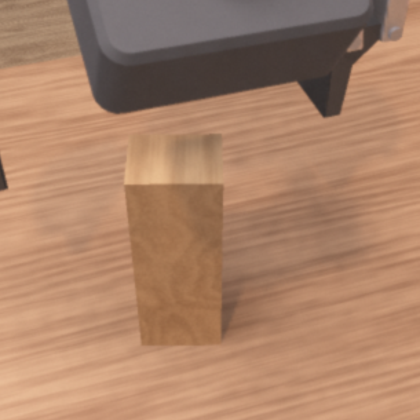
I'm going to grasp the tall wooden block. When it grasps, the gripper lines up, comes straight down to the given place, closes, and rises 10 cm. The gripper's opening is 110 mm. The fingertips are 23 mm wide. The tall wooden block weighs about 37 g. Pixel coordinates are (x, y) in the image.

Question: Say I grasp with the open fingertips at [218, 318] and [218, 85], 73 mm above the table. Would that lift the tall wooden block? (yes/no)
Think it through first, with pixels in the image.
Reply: Way in: clear.
The fingers overlap it by 11 mm from their tips.
Width at the pads: 24 mm
Once gripped, the pads press on it head-on.
Weight: about 37 g
Center of mass: [178, 248], 11 mm horizontally from the middle of where it's gripped
The pads can hold that.
Answer: yes
